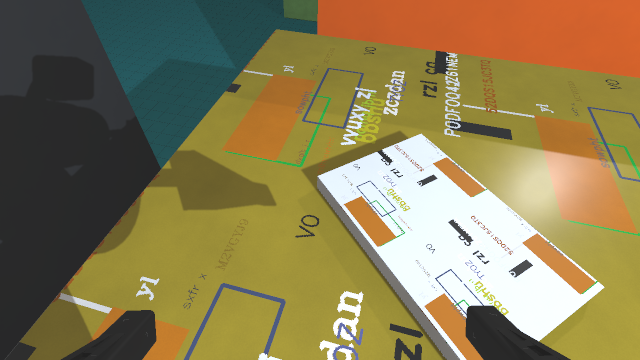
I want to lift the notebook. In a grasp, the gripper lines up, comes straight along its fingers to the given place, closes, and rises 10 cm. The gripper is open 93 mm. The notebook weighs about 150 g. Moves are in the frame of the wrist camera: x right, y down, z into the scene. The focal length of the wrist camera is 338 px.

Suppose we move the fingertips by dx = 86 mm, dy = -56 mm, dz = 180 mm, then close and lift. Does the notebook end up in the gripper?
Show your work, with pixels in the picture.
Open fingertips: (364, 165) and (475, 164)
Their height above the table: -10 mm
Way in: a finger hits the notebook at (362, 177).
Answer: No.
